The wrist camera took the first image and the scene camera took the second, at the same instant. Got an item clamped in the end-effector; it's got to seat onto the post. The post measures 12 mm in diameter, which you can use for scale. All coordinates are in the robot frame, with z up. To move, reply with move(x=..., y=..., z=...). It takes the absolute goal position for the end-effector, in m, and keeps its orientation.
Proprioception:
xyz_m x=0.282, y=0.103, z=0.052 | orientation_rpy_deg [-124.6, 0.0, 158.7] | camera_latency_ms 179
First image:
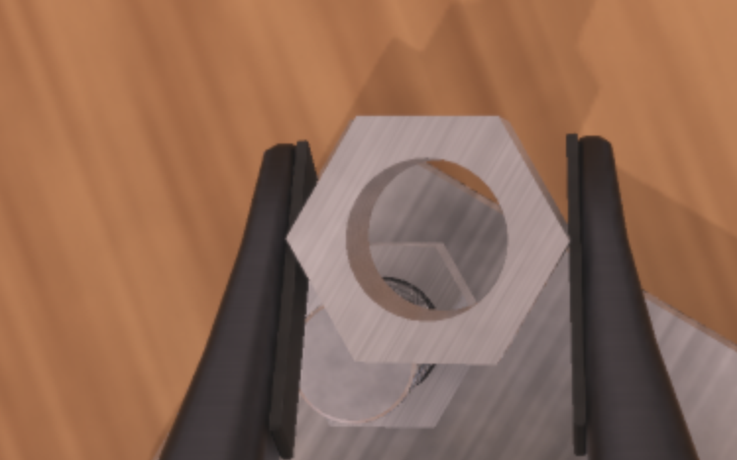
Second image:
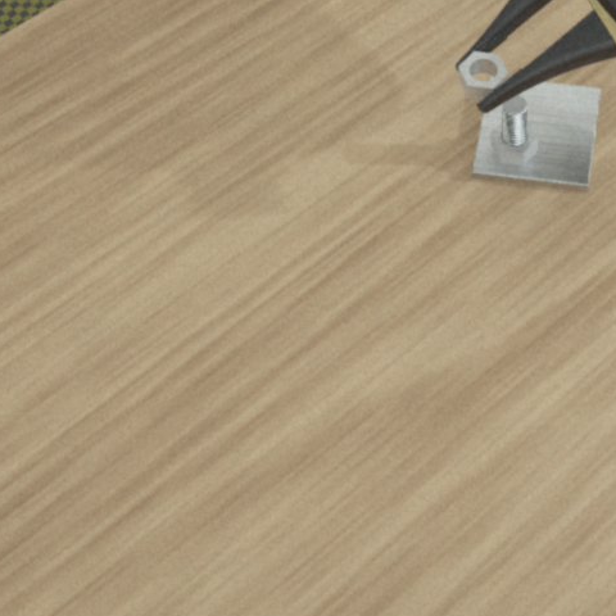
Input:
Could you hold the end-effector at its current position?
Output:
move(x=0.282, y=0.103, z=0.052)

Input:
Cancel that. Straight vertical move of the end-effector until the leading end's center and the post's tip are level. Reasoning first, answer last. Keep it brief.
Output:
Now at x=0.282, y=0.103, z=0.052
Move by x=0.000, y=0.000, z=-0.010
x: 0.282 + 0.000 = 0.282
y: 0.103 + 0.000 = 0.103
z: 0.052 - 0.010 = 0.042
Final answer: move(x=0.282, y=0.103, z=0.042)
